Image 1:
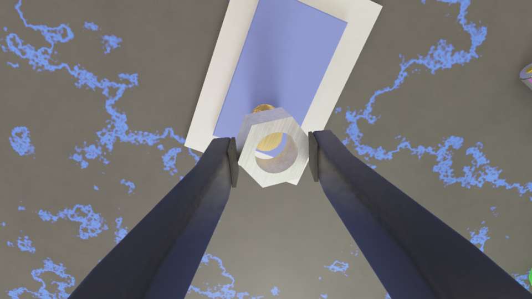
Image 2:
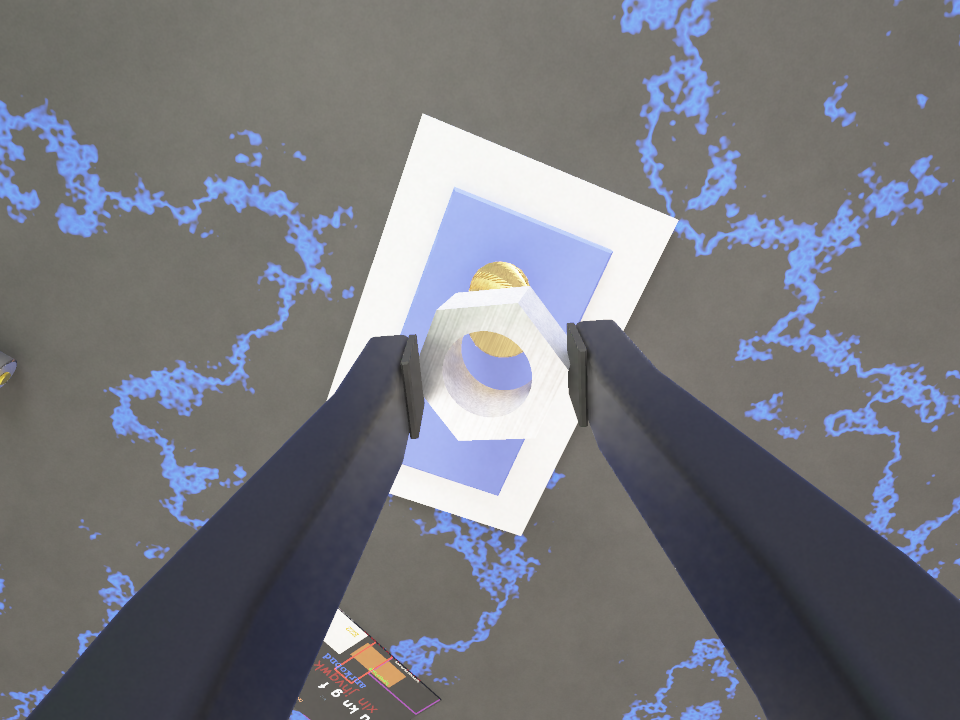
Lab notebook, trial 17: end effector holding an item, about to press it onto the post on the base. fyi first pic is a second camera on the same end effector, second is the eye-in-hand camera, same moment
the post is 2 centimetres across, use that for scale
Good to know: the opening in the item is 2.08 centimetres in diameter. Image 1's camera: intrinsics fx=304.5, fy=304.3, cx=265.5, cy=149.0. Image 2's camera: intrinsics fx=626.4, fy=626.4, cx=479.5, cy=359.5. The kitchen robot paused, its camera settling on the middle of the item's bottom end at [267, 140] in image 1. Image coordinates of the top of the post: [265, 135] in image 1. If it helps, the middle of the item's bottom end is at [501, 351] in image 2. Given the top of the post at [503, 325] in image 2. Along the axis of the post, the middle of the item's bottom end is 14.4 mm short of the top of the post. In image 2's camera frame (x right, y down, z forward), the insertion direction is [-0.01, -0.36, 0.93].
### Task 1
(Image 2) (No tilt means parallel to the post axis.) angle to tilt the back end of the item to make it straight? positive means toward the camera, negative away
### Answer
-3°
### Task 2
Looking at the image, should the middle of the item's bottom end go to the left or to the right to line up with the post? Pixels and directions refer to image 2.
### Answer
Right
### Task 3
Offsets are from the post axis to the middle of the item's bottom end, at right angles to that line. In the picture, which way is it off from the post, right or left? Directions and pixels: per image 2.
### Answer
left
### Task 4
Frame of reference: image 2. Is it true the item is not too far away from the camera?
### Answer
No
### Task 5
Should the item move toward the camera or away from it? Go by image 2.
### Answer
toward
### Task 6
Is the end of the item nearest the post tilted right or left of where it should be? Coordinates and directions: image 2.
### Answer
right
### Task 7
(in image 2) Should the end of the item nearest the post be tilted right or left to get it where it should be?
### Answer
left
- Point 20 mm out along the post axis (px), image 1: [265, 148]
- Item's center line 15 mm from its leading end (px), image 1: [275, 151]
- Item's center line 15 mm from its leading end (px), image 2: [488, 372]
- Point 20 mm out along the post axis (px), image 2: [507, 351]
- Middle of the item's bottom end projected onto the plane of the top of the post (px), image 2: [499, 333]
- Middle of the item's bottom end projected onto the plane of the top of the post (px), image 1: [267, 131]
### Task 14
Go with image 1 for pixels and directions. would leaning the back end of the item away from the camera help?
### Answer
no
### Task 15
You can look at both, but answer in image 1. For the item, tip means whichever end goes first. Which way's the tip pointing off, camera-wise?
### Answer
Toward the camera.
